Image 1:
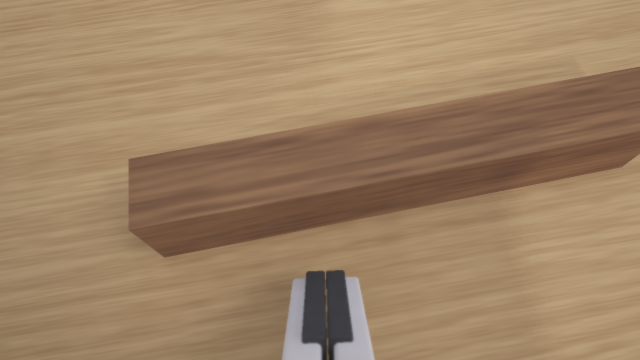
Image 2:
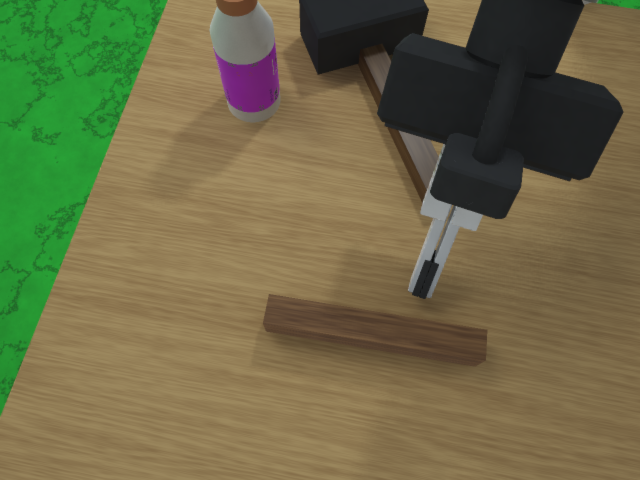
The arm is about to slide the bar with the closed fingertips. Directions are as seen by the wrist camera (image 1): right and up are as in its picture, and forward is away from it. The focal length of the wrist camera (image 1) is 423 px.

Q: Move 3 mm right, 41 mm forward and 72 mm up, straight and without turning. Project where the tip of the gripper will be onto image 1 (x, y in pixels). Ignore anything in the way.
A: (333, 84)

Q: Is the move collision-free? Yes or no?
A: No

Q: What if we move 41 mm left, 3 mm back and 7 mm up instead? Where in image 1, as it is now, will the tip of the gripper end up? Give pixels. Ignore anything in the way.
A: (179, 281)
